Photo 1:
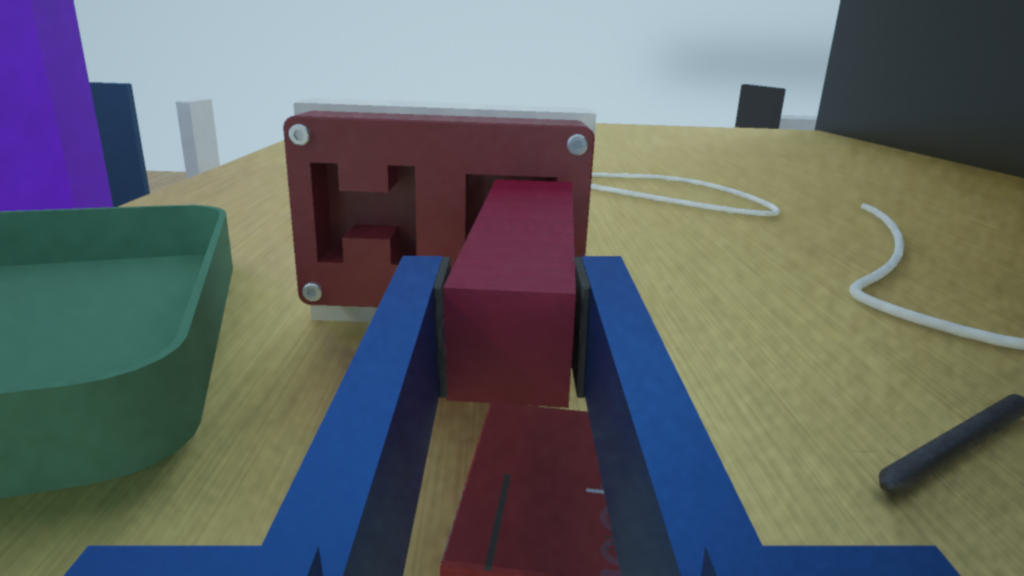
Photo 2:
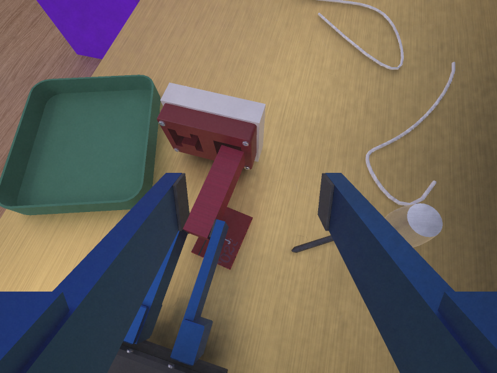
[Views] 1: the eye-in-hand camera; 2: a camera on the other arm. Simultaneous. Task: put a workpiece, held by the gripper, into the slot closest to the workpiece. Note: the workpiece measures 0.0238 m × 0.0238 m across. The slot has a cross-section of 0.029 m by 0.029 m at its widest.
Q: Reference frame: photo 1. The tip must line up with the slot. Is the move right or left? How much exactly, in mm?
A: Left, 7.1 mm
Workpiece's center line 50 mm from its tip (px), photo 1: [522, 274]
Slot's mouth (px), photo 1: [510, 220]
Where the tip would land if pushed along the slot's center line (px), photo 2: [234, 151]
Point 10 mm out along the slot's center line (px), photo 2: [225, 159]
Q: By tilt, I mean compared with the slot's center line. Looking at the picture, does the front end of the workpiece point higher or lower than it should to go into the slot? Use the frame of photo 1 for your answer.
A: higher
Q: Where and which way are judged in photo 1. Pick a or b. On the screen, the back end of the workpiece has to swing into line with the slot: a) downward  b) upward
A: b
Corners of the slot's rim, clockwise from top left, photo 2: [213, 140], [240, 147], [242, 160], [217, 154]
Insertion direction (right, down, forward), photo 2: [0.27, -0.89, 0.36]
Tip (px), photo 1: [532, 217]
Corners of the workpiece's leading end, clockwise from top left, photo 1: [495, 179], [572, 182], [568, 254], [495, 251]
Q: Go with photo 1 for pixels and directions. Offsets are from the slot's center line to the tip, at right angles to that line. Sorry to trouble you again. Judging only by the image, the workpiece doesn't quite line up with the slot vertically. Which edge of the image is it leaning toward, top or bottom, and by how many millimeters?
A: Top, 1.5 mm
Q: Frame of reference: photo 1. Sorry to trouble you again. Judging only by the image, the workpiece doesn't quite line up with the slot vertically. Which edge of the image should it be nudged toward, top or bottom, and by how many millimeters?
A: Bottom, 1.5 mm
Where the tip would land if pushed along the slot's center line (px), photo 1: [532, 216]
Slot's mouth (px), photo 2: [228, 151]
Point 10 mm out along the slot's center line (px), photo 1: [510, 228]
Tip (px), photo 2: [233, 154]
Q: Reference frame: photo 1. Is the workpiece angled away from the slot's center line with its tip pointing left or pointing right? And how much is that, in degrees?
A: Right, 4.8 degrees
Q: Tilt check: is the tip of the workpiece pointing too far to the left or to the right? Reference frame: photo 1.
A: right
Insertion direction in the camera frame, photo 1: [0.00, -0.35, 0.94]
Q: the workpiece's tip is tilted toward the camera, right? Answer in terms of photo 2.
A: yes
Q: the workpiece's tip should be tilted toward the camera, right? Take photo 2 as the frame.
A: no
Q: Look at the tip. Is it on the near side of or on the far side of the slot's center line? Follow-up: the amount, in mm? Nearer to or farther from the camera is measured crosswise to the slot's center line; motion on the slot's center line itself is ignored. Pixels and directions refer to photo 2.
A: Near side, 3.4 mm
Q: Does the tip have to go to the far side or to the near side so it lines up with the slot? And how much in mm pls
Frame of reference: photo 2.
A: Far side, 3.4 mm
